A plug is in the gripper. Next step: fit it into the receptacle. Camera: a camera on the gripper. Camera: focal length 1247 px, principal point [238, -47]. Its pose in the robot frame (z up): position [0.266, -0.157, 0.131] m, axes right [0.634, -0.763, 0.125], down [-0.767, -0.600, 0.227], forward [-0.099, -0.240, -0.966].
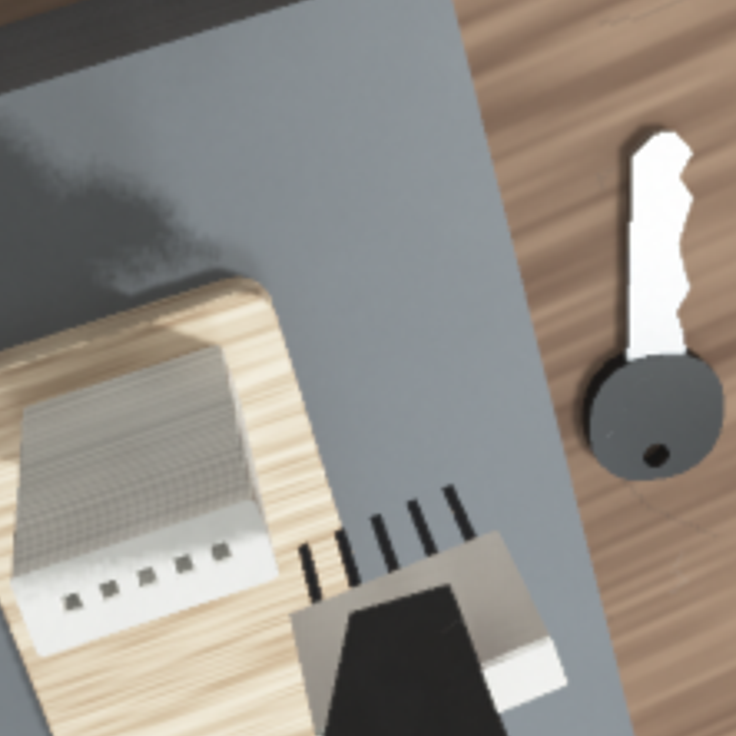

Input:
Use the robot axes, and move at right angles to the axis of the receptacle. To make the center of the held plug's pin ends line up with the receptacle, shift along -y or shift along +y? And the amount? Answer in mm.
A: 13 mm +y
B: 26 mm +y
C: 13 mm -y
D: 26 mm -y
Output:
A

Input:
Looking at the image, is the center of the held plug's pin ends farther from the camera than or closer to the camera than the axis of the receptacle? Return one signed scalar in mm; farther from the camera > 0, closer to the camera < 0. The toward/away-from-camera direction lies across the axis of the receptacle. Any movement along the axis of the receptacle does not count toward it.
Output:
-1

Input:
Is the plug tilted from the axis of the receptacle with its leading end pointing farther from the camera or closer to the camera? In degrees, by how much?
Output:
farther, 2°

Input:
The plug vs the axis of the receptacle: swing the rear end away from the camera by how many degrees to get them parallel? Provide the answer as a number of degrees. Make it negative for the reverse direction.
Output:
2

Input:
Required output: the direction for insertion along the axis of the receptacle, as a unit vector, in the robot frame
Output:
[0.00, 0.00, -1.00]

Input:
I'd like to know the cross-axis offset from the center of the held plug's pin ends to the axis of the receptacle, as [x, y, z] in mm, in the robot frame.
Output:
[-17.1, 12.8, 0.0]

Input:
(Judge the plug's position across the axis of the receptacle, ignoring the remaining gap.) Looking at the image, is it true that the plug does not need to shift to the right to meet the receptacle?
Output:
Yes

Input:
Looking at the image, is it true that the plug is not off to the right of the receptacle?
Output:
No
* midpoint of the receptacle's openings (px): [146, 578]
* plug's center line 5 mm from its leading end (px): [389, 556]
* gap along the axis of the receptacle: 1 mm
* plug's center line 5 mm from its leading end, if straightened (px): [390, 558]
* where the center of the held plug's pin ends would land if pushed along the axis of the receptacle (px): [373, 511]
